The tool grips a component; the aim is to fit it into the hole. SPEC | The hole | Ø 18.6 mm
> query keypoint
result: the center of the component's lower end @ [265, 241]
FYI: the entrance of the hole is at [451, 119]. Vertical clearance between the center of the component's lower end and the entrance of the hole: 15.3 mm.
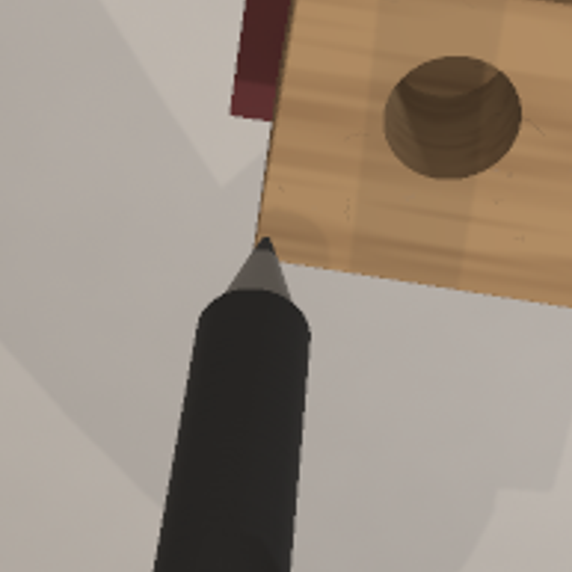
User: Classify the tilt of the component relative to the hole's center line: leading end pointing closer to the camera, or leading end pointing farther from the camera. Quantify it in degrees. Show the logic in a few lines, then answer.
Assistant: If it were straight, the component would be seen about 34° from end-on
It's seen about 34° from end-on
Its back end leans 34 - 34 = 0°
Answer: 0°
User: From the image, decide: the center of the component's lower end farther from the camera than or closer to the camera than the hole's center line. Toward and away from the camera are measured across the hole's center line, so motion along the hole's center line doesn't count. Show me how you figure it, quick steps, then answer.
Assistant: Leading end at [265, 241], hole at [451, 119]
Gap along the axis ≈ 15.3 mm
Pushed straight in, it lands at [273, 181]
Its miss has a component of 66.3 px farther from the camera
Scale that way ≈ 6.4 px/mm
Offset = 66.3 / 6.4 = 10.4 mm
Answer: Farther
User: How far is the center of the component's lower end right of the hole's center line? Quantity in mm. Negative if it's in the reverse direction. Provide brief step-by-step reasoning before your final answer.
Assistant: Leading end at [265, 241], hole at [451, 119]
Gap along the axis ≈ 15.3 mm
Pushed straight in, it lands at [273, 181]
Its miss has a component of 174.4 px left
Scale that way ≈ 7.21 px/mm
Offset = 174.4 / 7.21 = 24.2 mm
Answer: -24.2
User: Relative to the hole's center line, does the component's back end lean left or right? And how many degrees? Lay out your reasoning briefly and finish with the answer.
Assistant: Leading end at [265, 241]
50 mm back along its center line: [232, 495]
If it were straight, that would be at [232, 495]
The difference has a component of 0.1 px left
At about 9.01 px/mm, that's 0.1 / 9.01 = 0.0 mm
Its back end leans asin(0.0 / 50) = 0° that way
Answer: 0°
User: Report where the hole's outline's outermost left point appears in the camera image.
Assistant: [383, 117]
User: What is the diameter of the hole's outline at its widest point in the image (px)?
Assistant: 139 px
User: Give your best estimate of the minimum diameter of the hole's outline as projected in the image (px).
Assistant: 122 px
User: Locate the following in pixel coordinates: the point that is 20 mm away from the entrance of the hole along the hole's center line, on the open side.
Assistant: [454, 199]
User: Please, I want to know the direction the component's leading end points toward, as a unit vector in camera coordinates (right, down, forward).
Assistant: [0.10, -0.70, 0.71]
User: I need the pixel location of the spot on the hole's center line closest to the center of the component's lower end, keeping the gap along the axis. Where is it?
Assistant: [453, 179]
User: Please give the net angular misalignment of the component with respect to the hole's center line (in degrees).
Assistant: 0°
